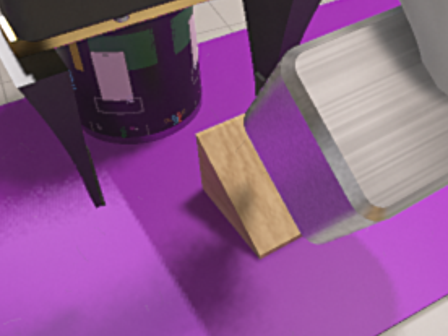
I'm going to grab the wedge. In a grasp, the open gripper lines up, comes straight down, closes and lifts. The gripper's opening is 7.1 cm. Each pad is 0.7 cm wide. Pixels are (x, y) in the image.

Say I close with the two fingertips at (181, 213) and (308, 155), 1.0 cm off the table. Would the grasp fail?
No
